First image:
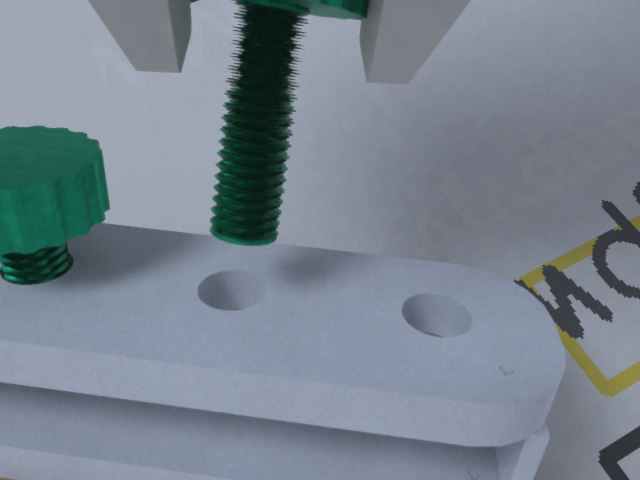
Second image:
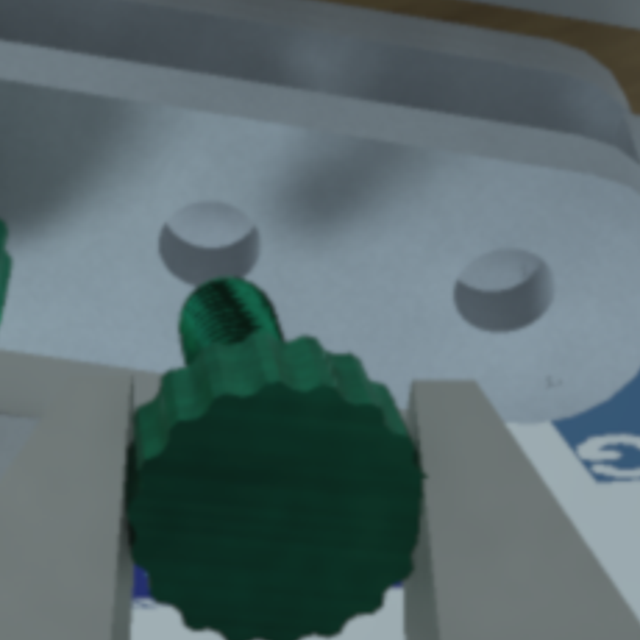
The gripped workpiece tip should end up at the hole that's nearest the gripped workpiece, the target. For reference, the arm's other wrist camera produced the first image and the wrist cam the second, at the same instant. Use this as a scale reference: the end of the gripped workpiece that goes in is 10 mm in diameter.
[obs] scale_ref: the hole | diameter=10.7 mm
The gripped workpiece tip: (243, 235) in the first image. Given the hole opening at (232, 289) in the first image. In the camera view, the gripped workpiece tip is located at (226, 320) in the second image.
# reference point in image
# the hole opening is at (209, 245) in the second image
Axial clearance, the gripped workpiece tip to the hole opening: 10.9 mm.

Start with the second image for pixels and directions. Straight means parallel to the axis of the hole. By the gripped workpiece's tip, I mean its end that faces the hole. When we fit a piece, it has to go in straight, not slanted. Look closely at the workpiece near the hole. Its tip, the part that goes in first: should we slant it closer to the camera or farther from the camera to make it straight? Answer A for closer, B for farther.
A
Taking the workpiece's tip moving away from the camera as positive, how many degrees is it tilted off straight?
13°
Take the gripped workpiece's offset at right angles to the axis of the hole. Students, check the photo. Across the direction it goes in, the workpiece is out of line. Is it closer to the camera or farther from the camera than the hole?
Farther
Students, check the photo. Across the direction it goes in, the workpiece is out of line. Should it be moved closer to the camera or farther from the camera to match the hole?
Closer
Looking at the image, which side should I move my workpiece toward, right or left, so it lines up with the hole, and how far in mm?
Left, 1.9 mm
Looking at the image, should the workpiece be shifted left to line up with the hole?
Yes
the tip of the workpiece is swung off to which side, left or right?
left
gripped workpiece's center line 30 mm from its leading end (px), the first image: (271, 12)
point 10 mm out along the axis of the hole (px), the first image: (231, 233)
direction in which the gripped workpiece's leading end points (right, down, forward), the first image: [-0.16, 0.94, 0.30]
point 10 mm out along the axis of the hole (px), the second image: (207, 300)
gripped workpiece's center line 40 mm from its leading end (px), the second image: (278, 517)
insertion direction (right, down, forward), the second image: [0.03, -0.65, 0.76]
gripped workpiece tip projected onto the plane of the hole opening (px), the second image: (227, 260)
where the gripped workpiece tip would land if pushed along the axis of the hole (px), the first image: (243, 296)
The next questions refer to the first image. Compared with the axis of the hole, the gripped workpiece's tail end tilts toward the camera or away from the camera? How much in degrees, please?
away, 12°
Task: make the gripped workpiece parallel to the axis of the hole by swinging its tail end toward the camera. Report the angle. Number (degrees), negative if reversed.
12
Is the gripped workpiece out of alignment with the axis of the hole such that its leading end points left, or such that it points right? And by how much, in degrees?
left, 7°
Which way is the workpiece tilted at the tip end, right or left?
Left
